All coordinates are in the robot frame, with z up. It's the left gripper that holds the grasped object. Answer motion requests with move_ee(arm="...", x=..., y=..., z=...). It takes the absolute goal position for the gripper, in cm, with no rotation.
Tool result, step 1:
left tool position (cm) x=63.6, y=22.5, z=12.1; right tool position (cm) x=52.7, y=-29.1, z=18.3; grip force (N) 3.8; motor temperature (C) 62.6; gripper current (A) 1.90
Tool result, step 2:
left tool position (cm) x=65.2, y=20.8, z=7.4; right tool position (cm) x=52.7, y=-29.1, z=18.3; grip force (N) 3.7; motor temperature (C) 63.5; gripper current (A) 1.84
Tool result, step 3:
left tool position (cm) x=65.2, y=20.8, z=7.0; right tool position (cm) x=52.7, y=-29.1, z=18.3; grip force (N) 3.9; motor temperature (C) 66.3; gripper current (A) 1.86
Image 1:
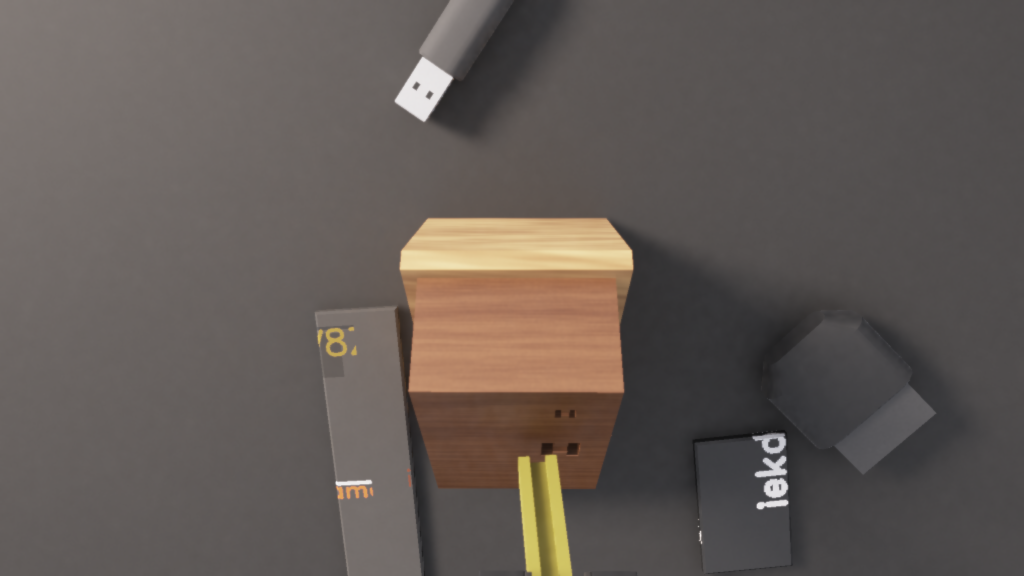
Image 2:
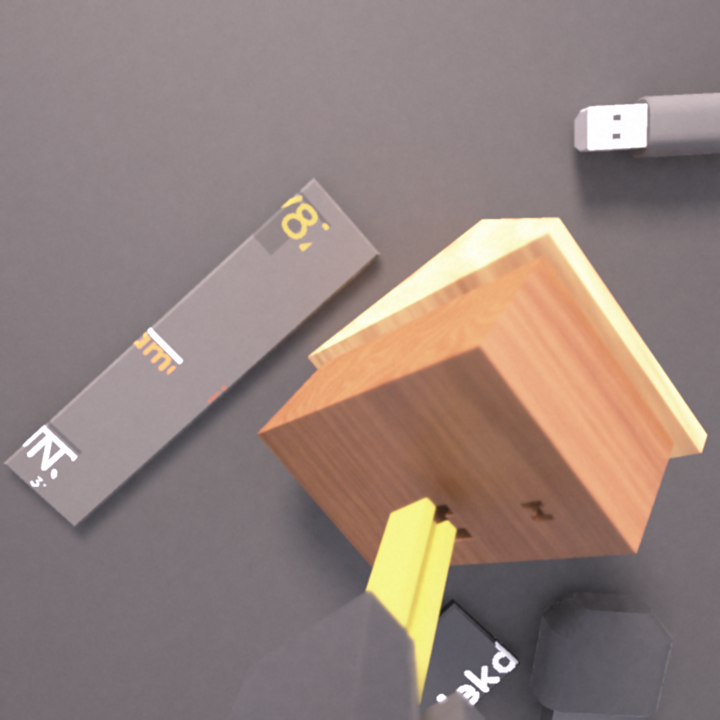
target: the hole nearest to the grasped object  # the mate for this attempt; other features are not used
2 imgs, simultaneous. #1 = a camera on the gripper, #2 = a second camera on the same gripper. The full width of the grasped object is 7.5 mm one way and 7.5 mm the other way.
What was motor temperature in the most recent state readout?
66.3 C

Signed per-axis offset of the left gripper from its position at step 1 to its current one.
x=1.6, y=-1.7, z=-5.1

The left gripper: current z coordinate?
7.0
